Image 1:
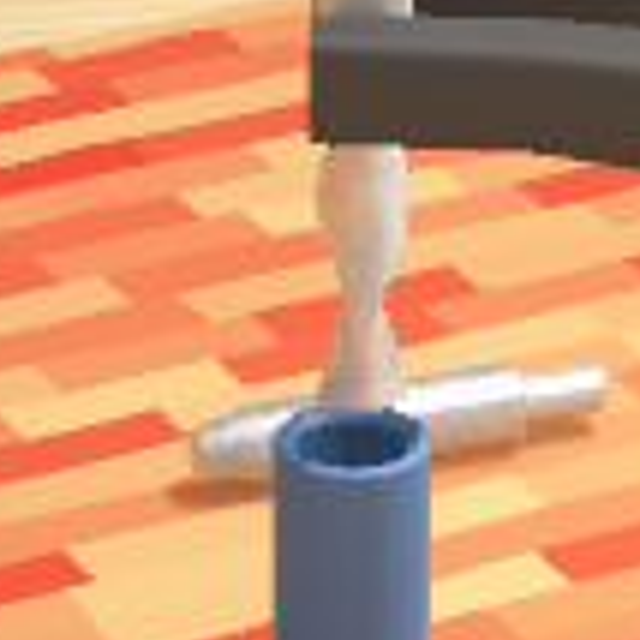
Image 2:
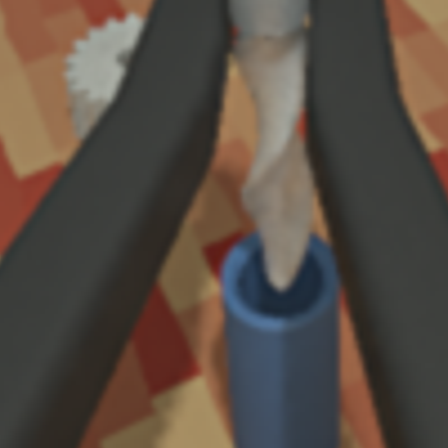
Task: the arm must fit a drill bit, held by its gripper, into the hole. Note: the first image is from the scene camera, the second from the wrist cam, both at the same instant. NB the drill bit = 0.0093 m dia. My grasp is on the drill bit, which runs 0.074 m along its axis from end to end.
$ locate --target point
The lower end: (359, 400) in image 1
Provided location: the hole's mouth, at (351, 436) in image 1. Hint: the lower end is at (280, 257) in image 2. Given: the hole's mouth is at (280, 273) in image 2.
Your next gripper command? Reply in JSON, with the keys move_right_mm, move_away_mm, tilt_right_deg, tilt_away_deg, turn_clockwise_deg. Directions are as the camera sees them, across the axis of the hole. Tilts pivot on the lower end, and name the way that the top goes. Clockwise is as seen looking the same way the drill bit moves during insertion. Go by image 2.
{"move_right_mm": -0.2, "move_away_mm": 0.8, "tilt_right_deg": 0, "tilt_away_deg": 0, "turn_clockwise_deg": 0}
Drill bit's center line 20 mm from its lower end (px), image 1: (361, 219)
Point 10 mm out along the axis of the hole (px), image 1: (352, 347)
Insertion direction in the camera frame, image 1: [-0.05, 0.90, 0.44]
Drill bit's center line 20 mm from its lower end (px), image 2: (275, 145)
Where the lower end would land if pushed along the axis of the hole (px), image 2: (281, 278)
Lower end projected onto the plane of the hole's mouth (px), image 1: (359, 435)
